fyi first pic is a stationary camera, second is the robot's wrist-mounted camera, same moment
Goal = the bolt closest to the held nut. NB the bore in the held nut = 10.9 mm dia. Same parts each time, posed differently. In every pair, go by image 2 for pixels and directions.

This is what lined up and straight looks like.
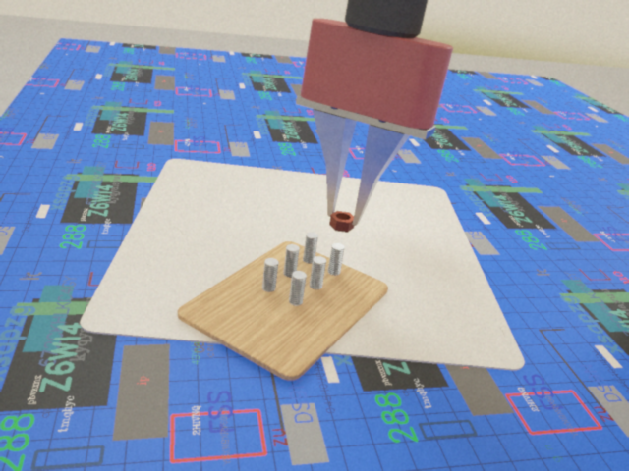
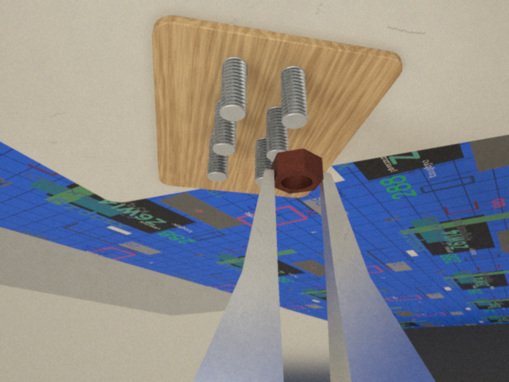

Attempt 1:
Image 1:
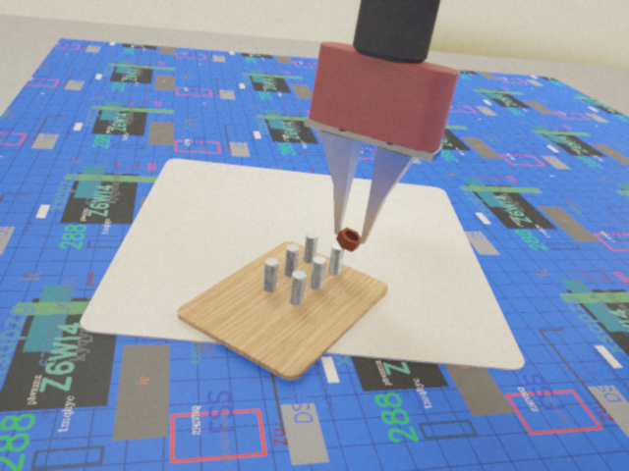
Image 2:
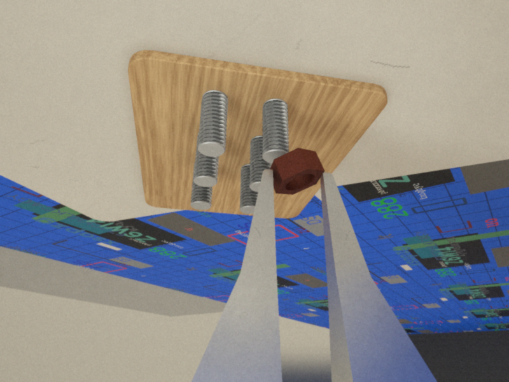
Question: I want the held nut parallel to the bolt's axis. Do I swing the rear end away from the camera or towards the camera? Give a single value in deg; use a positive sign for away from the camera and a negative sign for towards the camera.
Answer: -2.1
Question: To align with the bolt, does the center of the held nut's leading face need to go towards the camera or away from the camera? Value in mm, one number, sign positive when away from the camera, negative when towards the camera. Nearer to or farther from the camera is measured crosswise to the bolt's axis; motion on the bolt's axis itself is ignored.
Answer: 2
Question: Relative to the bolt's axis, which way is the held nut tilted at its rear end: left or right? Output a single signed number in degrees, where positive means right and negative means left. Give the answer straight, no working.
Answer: 19.7
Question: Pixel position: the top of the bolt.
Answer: (275, 157)
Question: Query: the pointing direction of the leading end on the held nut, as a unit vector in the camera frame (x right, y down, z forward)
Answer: [-0.33, -0.86, 0.40]
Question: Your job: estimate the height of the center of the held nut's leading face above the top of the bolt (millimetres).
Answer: 3

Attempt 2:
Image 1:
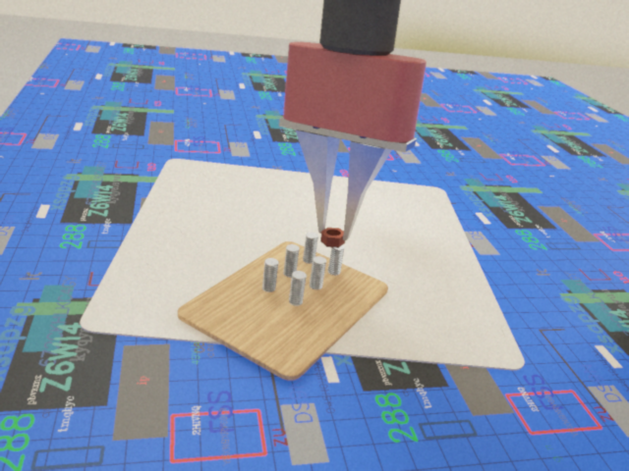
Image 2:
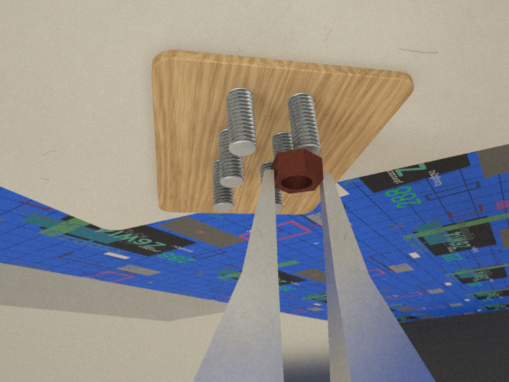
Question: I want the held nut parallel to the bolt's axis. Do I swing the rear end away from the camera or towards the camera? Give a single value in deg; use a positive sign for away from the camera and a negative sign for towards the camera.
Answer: 0.9
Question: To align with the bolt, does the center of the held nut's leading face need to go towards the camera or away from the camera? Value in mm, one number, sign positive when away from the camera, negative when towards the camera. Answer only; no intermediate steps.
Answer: -1
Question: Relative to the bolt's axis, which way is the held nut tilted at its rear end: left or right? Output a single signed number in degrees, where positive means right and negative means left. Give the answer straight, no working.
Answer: -4.1
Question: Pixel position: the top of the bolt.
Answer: (307, 152)
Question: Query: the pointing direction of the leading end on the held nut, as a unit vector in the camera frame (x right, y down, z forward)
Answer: [0.01, -0.90, 0.43]
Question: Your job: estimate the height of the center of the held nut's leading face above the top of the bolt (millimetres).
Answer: 3

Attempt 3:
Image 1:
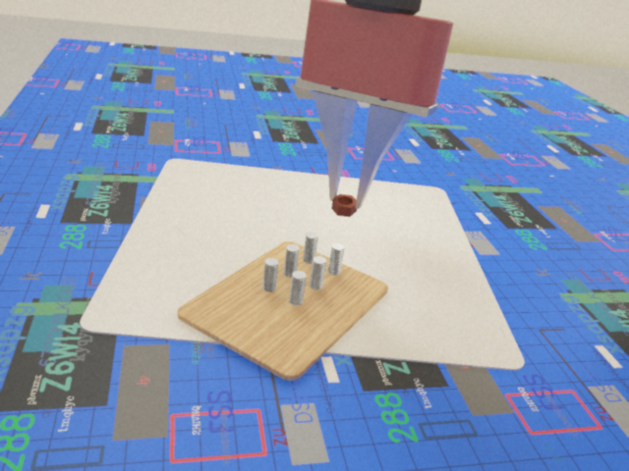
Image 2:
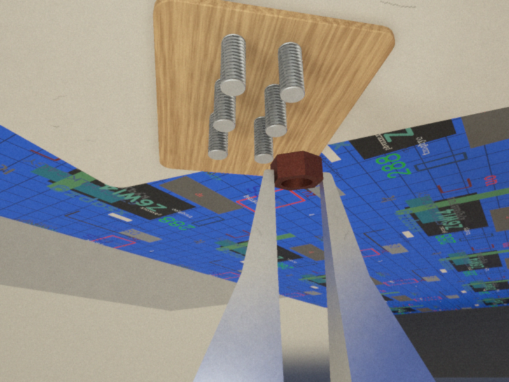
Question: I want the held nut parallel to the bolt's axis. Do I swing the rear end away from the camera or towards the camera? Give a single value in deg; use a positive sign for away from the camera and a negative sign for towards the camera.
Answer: -8.0
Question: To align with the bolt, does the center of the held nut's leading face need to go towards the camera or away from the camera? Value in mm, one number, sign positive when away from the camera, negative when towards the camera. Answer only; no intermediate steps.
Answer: 2
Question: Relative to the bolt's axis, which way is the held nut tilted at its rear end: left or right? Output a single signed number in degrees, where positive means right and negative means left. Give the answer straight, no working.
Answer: 0.2
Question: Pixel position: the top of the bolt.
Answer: (292, 95)
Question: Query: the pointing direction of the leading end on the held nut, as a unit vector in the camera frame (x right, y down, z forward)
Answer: [-0.03, -0.96, 0.28]
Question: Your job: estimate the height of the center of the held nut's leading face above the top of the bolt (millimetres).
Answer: 29

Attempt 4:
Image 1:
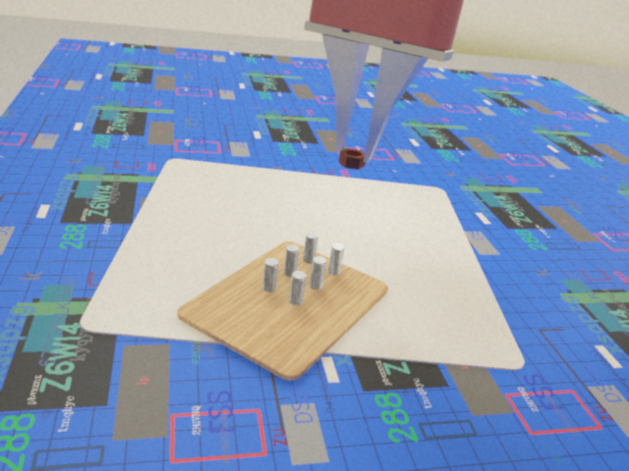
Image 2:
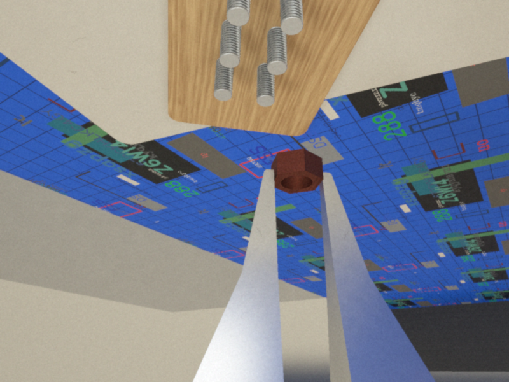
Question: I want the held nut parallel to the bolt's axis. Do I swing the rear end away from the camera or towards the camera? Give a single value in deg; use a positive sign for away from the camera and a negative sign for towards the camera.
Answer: 0.0
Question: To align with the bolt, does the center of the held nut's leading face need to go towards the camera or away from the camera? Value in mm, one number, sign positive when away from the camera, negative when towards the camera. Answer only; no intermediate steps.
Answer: 0
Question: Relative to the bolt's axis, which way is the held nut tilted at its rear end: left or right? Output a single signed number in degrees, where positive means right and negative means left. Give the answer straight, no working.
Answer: 0.2
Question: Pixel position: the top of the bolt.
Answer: (292, 26)
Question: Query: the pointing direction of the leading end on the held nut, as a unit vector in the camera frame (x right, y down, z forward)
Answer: [0.01, -0.90, 0.43]
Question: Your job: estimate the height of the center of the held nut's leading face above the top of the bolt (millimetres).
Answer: 66
